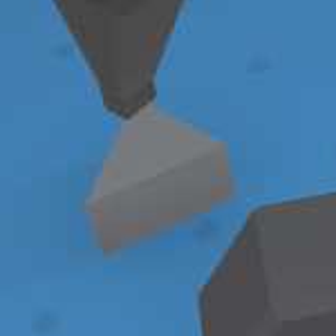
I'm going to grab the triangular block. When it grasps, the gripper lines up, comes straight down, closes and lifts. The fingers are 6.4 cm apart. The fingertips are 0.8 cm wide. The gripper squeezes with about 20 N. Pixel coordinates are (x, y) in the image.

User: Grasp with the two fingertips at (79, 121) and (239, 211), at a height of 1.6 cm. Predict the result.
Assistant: It's held firmly, and lifts cleanly.
